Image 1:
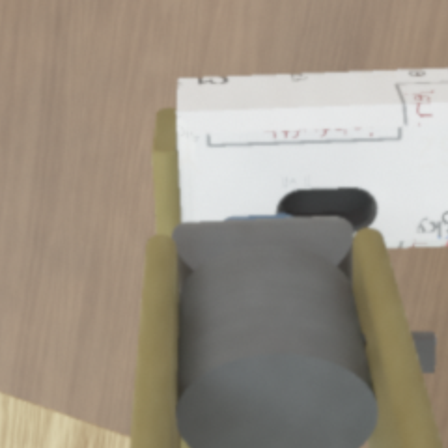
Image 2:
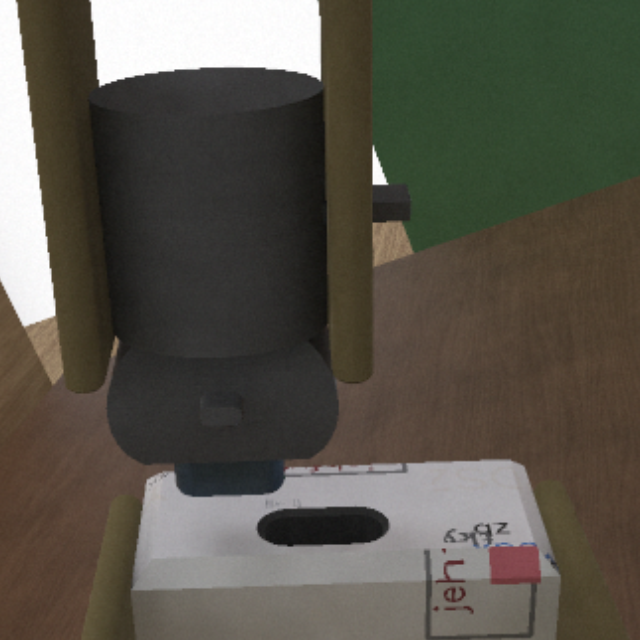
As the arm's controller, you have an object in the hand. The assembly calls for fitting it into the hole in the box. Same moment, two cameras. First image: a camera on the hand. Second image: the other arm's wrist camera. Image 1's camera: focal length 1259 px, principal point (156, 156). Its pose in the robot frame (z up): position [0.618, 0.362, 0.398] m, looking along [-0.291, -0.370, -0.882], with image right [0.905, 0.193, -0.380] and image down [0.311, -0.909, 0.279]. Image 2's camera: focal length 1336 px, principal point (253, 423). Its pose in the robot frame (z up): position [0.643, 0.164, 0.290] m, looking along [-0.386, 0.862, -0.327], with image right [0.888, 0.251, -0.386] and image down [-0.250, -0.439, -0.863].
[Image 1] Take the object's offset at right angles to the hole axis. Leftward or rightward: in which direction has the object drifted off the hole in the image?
Leftward
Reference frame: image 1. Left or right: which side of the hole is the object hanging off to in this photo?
left
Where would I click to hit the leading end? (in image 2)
(230, 484)
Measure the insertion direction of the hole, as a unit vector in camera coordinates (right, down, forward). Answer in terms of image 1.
[0.03, -0.41, 0.91]
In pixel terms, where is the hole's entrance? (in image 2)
(322, 525)
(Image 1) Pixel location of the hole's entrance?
(326, 211)
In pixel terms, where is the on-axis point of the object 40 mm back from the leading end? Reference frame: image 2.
(208, 133)
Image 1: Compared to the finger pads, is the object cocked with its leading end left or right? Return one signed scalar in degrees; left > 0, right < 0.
0
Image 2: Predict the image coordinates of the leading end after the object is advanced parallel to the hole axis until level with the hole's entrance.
(233, 527)
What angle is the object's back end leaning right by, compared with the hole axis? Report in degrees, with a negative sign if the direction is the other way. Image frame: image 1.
0
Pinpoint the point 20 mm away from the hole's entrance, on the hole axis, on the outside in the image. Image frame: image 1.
(340, 279)
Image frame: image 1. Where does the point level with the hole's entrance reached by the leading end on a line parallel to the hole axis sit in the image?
(257, 211)
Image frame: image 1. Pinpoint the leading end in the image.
(258, 229)
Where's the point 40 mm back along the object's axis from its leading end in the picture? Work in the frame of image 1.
(274, 393)
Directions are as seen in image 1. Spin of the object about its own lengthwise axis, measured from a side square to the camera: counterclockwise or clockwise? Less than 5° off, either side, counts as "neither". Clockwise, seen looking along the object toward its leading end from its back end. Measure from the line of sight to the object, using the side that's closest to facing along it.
neither
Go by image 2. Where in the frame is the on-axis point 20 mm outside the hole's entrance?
(319, 367)
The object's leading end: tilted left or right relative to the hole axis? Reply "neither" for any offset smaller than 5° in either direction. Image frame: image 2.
neither
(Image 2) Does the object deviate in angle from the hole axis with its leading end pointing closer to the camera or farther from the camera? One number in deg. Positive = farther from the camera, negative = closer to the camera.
0
